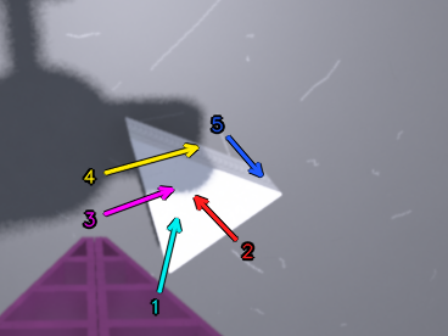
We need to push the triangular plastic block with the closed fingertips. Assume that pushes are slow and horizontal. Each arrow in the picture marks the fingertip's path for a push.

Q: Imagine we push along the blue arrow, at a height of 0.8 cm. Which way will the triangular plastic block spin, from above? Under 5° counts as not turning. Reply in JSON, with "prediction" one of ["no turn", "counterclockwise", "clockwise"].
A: {"prediction": "clockwise"}
